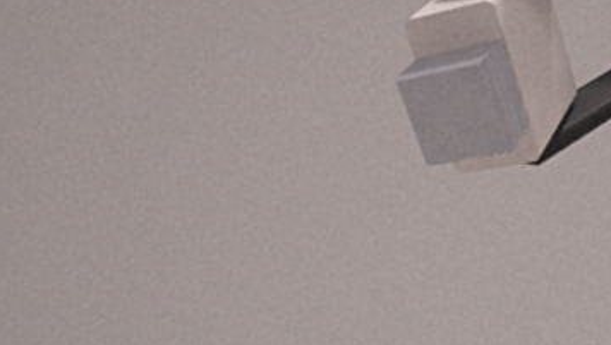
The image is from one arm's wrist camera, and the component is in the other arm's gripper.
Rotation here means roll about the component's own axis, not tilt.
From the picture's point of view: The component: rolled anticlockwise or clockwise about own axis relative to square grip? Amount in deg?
Anticlockwise, 3.9°

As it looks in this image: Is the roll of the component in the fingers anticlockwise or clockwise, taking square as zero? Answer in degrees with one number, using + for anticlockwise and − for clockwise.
3.9

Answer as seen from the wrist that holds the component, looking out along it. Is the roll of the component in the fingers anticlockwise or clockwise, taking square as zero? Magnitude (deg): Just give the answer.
Clockwise, 3.9°
